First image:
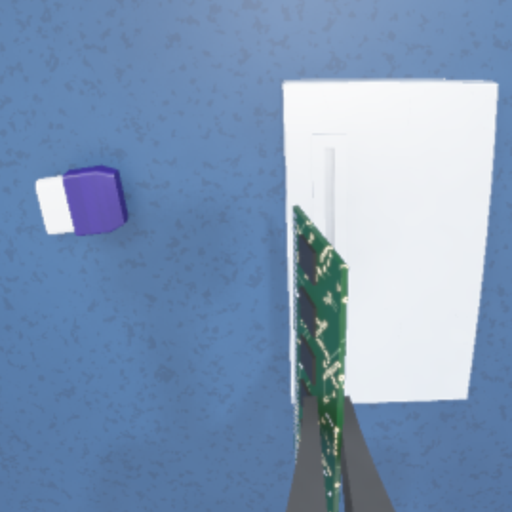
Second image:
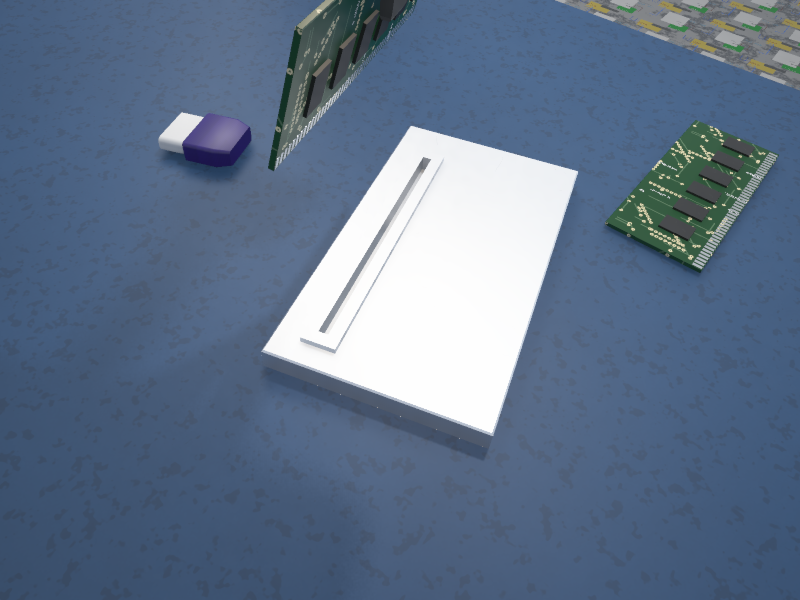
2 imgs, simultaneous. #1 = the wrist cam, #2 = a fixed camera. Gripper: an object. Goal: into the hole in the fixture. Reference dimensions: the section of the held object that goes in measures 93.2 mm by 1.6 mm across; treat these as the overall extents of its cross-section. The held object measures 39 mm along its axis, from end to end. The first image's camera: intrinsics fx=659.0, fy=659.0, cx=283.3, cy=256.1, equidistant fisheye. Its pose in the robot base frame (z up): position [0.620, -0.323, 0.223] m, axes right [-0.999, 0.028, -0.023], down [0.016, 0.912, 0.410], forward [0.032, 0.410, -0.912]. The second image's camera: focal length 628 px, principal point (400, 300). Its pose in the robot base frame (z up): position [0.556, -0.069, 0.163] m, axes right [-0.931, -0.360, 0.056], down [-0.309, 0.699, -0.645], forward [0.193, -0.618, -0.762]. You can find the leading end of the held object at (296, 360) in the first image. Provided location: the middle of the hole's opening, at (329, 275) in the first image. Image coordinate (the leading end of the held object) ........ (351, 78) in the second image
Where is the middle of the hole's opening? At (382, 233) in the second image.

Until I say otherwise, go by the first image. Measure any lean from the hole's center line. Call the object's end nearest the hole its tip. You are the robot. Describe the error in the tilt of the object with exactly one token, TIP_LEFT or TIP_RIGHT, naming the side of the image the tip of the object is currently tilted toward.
TIP_LEFT
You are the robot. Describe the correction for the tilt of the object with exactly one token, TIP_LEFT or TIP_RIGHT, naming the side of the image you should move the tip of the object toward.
TIP_RIGHT
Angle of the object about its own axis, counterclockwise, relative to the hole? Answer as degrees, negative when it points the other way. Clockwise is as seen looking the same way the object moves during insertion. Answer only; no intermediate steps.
-1
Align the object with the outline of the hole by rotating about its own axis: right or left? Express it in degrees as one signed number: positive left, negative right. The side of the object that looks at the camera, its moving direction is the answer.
1
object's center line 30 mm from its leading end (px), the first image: (328, 423)
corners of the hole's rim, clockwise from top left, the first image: (324, 149), (334, 149), (333, 382), (324, 382)
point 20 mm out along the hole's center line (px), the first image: (332, 301)
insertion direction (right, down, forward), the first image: [0.02, -0.41, 0.91]
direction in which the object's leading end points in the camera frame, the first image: [-0.24, -0.39, 0.89]
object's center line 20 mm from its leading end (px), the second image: (370, 16)
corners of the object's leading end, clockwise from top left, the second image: (405, 13), (410, 16), (278, 166), (272, 163)
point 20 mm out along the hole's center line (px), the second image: (384, 189)
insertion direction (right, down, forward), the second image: [-0.06, 0.65, 0.76]
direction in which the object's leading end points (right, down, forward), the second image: [-0.30, 0.54, 0.79]
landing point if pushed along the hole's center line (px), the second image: (352, 223)
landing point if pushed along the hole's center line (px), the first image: (297, 274)
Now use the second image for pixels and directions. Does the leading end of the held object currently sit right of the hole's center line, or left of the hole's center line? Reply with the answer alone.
left
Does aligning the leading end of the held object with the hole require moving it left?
no
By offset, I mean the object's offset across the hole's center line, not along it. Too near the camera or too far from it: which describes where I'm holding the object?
Too far from it.
